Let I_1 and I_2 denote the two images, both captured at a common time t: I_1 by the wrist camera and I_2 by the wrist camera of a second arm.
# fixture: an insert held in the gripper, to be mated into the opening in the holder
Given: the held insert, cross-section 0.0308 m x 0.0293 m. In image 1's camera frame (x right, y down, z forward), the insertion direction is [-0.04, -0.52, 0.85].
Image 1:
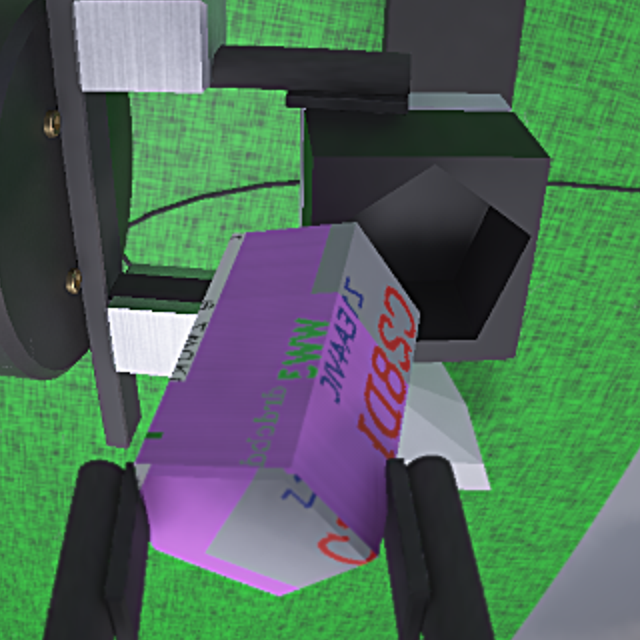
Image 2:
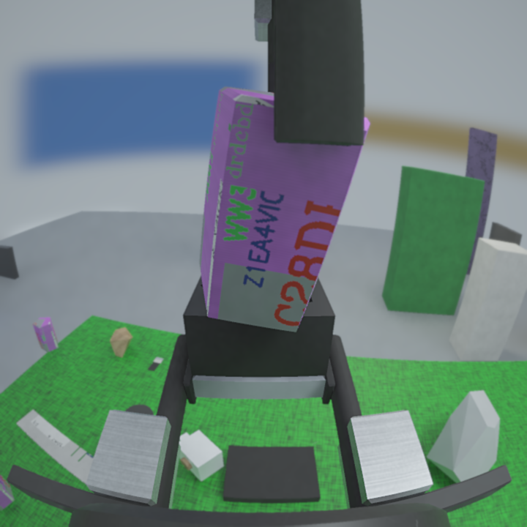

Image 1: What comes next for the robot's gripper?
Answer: Swing the insert's back end 17 degrees right and 6 degrees toward the camera, pivoting on its leading end. Twist it 20 degrees counterclockwise, as seen from its back end. Shift the insert 17.6 mm right and 5.7 mm away from the camera. Then guide it straight in.
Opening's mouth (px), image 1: (424, 267)
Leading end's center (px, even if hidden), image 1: (317, 291)
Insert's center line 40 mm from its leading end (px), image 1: (252, 509)
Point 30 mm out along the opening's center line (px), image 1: (465, 382)
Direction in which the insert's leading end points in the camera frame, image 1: [0.23, -0.65, 0.73]
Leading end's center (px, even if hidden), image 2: (256, 288)
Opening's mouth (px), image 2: (259, 285)
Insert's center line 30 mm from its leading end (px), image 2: (282, 171)
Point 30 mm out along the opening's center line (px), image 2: (259, 188)
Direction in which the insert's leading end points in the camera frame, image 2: [-0.19, 0.79, 0.58]
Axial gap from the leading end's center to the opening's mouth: 7.6 mm
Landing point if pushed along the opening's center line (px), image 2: (256, 315)
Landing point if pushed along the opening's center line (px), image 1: (313, 265)
